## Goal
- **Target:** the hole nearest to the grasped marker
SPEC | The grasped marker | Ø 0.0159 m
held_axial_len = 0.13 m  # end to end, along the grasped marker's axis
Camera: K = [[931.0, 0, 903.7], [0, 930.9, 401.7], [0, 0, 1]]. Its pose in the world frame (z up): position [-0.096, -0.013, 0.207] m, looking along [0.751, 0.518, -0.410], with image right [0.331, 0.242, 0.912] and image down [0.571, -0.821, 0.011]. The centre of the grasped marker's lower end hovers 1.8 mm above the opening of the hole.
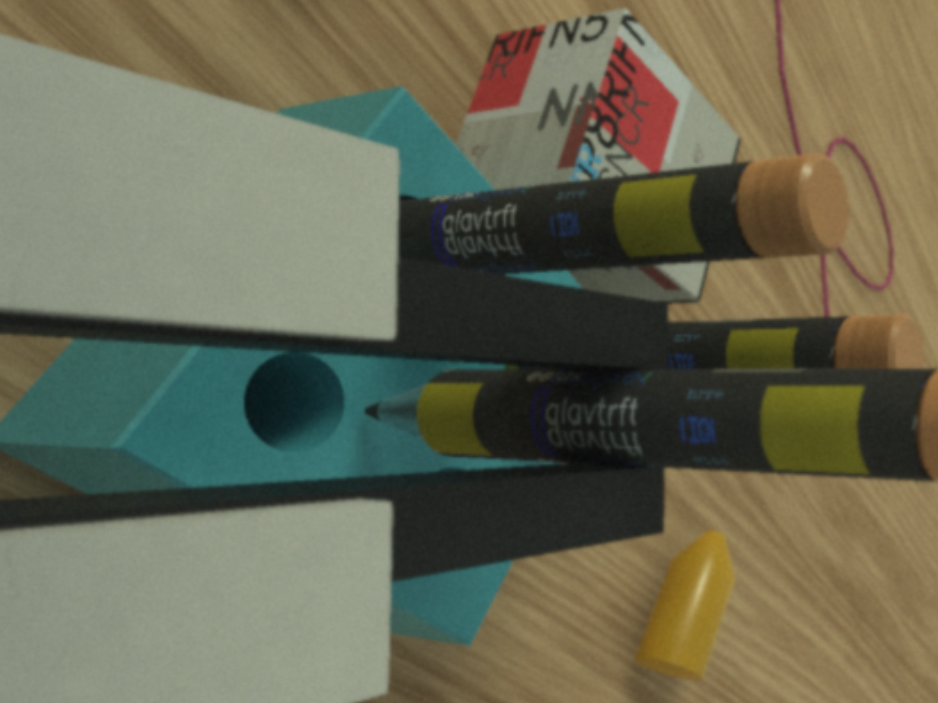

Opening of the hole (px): (296, 402)
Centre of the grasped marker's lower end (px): (368, 410)
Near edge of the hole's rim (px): (243, 401)
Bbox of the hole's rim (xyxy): [243, 352, 344, 452]
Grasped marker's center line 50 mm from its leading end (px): (569, 416)
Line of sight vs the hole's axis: 33°
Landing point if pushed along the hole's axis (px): (361, 410)
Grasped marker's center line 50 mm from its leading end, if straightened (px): (568, 415)

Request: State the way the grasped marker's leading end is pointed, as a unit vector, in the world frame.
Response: [-0.01, 0.00, -1.00]

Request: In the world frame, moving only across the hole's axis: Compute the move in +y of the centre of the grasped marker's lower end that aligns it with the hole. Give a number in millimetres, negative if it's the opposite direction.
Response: -5.8

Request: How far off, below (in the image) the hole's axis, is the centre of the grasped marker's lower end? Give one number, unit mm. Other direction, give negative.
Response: +1.4

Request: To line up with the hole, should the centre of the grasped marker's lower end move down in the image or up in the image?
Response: Up

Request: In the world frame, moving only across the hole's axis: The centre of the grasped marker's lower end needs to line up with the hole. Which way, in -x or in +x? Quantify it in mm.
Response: -x, 11.2 mm

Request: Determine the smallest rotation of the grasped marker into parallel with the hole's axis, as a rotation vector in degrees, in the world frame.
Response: [0, 0, 0]

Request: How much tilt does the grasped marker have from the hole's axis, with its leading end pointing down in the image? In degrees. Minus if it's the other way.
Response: 0

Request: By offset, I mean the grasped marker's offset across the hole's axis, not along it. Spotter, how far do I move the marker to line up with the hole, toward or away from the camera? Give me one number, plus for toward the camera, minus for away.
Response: +12.5 mm

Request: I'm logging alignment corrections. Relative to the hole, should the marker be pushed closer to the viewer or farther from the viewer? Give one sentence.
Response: It should be pushed closer to the viewer.

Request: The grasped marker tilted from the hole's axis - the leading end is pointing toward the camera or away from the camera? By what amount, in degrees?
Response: 0°
